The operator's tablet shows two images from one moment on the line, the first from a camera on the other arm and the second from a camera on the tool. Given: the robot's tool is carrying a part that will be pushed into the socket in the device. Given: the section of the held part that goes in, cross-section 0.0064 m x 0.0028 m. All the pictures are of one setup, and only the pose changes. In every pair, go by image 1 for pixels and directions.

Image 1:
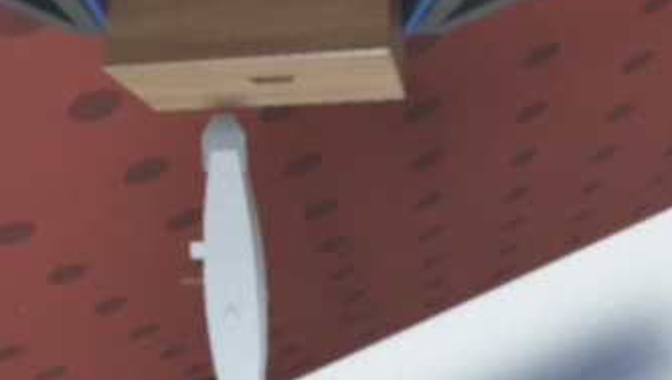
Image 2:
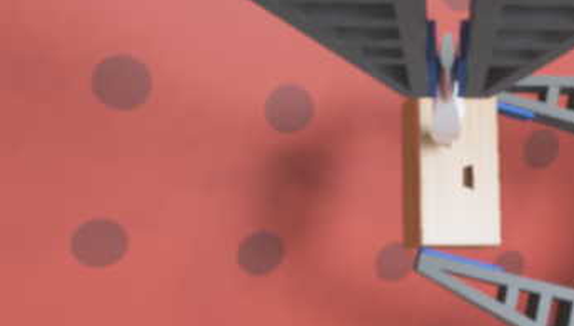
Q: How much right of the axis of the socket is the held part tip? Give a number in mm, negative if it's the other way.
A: -6.7
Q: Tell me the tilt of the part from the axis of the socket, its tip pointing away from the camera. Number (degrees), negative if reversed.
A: -19
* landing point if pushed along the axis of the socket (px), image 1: [224, 97]

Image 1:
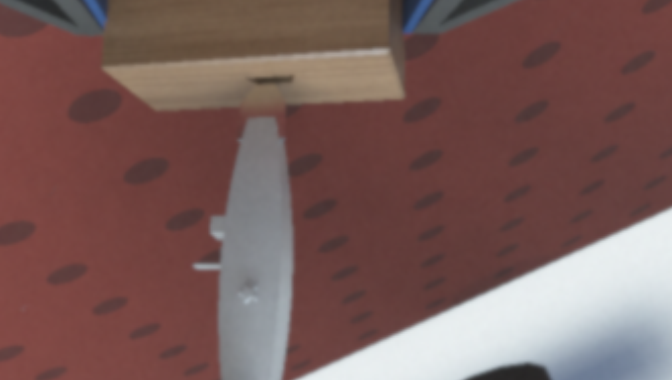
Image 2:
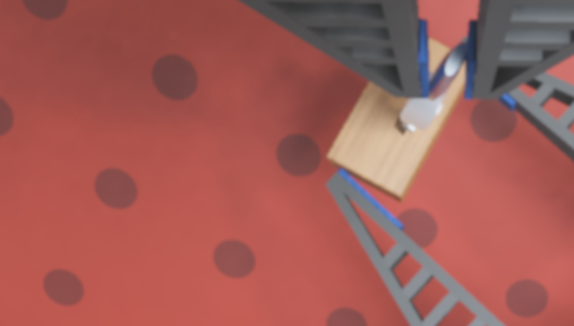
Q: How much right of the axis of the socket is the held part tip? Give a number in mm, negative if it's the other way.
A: -0.7
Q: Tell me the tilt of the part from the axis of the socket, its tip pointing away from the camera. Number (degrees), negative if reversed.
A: 7
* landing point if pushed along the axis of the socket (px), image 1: [266, 76]

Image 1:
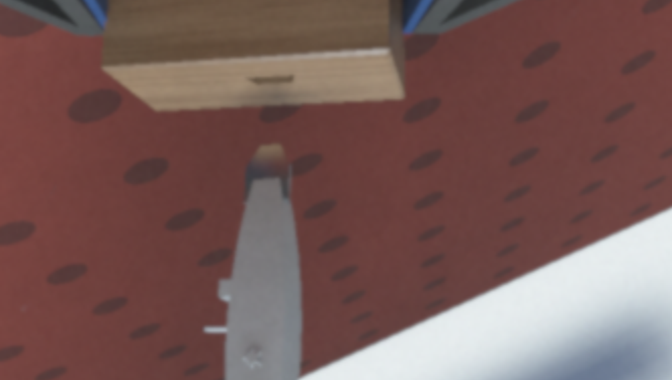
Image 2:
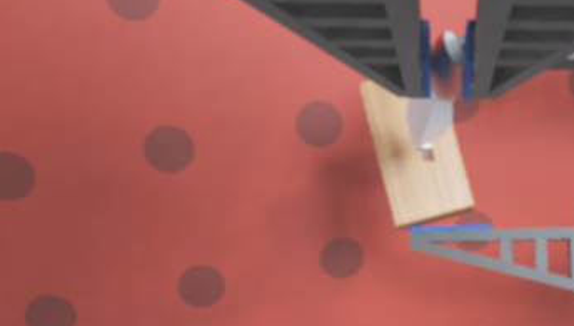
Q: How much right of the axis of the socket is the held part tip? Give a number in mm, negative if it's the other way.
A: 0.2
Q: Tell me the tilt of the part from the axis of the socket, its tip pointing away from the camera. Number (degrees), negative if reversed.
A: 7
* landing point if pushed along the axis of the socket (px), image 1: [273, 84]
